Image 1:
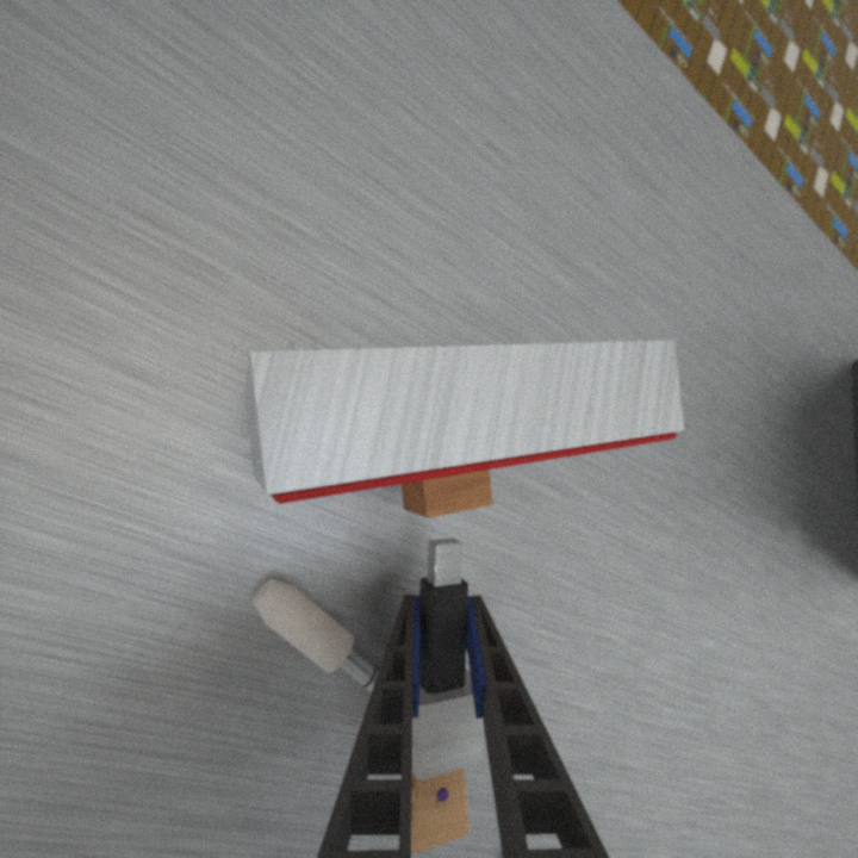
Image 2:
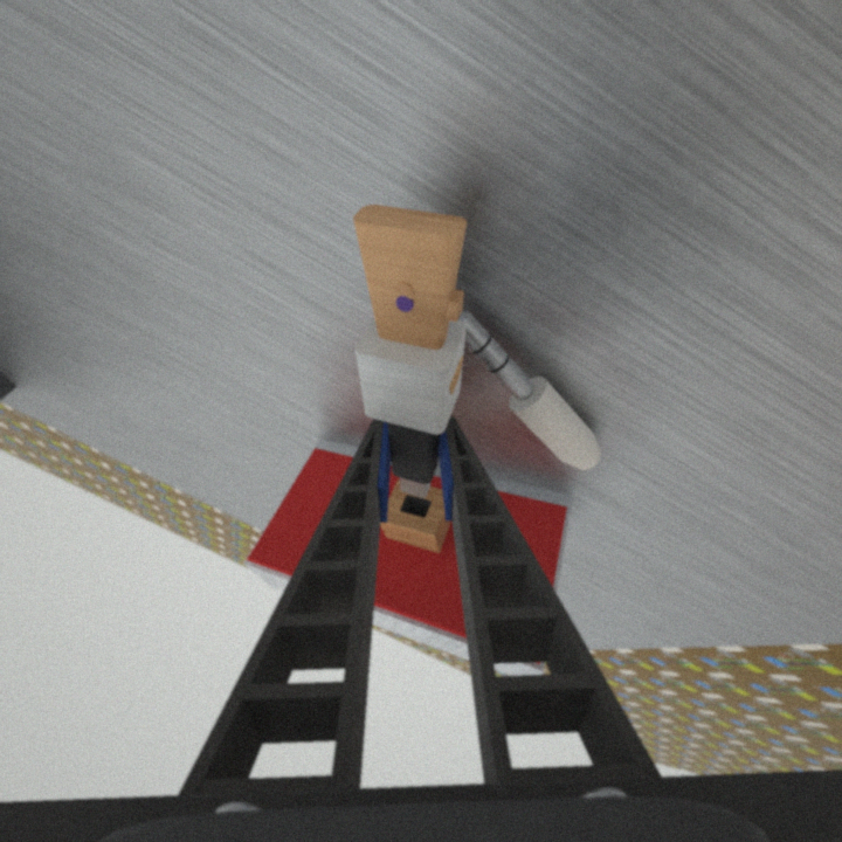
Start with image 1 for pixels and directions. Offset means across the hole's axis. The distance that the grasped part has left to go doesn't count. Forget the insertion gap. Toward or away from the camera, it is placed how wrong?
Too far away from the camera

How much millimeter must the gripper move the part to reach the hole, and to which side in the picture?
1.6 mm to the right

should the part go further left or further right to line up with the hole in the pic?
further right

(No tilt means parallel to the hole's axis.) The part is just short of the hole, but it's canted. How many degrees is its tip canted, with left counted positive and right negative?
-8.2°
